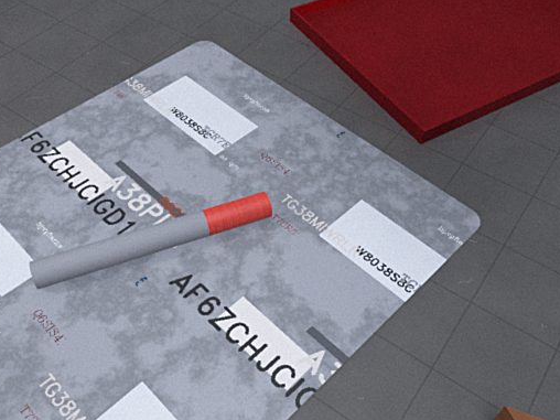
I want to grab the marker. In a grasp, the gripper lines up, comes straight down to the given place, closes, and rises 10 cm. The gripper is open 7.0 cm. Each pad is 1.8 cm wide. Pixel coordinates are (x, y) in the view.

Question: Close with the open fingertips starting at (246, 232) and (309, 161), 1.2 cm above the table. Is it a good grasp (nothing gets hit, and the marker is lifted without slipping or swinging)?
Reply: No
